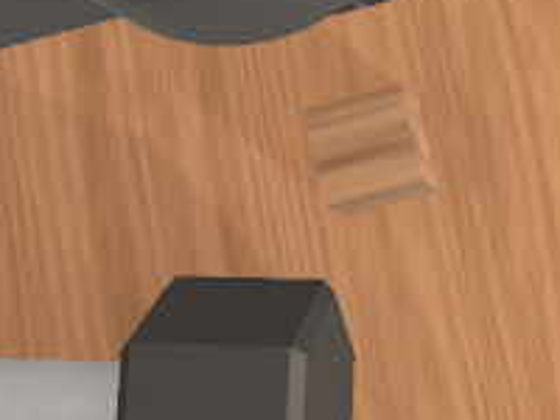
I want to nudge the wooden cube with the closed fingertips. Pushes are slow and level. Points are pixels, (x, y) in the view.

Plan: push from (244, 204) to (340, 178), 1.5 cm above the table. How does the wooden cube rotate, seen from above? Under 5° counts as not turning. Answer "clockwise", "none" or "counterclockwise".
counterclockwise
